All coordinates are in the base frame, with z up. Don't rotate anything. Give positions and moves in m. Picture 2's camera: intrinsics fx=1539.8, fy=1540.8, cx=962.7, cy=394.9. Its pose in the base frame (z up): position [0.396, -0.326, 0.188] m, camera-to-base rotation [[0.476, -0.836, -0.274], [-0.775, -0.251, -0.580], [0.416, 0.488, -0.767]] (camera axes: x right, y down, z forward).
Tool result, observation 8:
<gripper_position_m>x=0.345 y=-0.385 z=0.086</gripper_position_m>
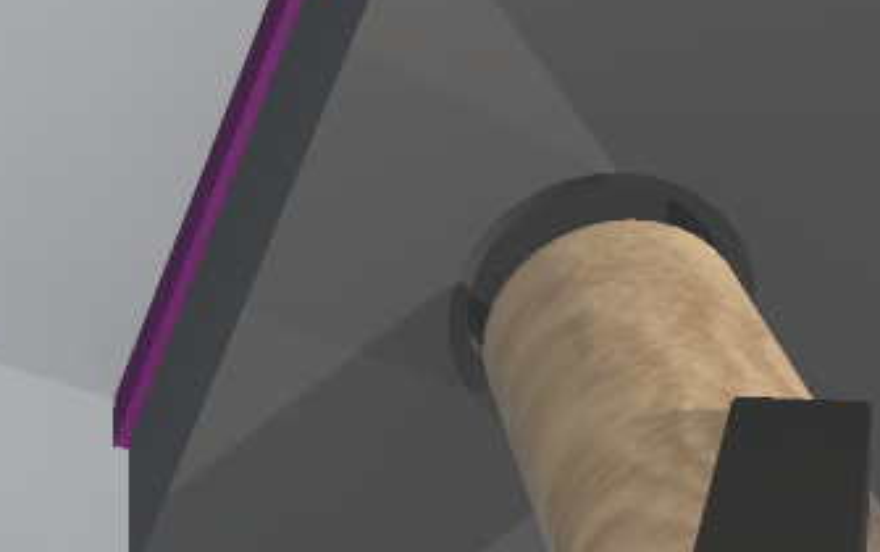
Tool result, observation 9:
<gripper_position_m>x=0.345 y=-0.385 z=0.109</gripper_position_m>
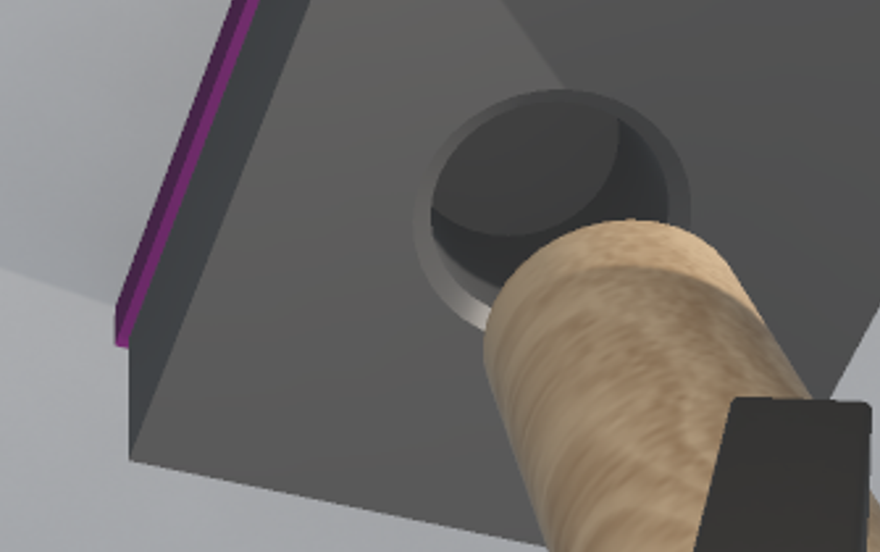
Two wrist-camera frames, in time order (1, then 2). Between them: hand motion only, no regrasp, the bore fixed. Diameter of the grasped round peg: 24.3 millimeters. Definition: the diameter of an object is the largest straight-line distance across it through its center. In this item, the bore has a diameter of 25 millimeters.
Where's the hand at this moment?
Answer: x=0.345 y=-0.385 z=0.109
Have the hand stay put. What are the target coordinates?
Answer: x=0.345 y=-0.385 z=0.109
